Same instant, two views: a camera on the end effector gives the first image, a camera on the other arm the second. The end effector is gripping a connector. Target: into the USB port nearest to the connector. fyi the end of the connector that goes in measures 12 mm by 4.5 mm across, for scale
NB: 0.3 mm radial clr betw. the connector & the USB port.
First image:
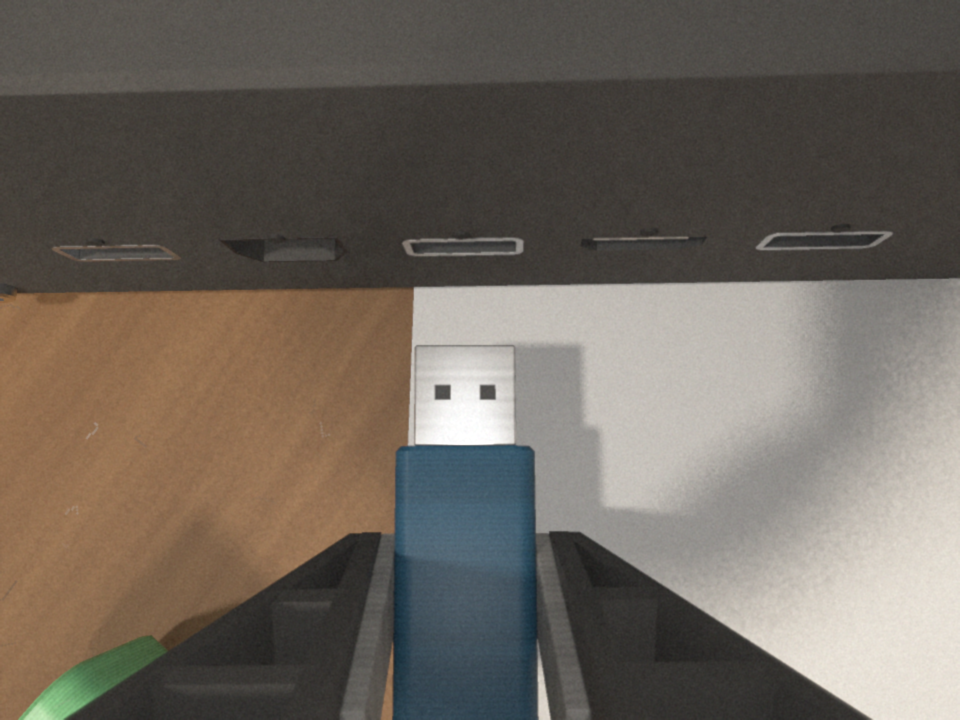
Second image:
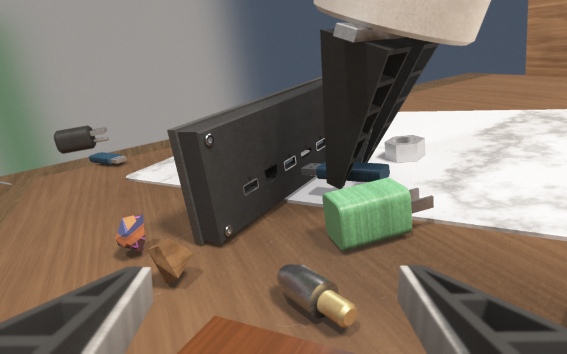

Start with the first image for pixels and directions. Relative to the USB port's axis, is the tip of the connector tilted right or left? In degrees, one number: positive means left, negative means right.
0
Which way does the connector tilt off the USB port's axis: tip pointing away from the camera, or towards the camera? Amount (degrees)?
0°
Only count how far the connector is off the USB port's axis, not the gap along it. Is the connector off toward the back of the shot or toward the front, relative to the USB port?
Toward the back
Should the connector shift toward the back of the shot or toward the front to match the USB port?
Toward the front
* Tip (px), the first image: (465, 347)
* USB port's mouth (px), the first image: (463, 247)
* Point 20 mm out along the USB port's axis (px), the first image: (464, 414)
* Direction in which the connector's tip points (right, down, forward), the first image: [0.00, -0.99, 0.15]
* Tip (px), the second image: (306, 168)
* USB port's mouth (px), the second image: (290, 163)
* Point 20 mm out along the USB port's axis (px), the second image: (316, 164)
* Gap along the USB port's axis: 11.6 mm
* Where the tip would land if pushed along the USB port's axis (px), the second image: (290, 167)
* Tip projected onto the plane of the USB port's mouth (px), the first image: (464, 254)
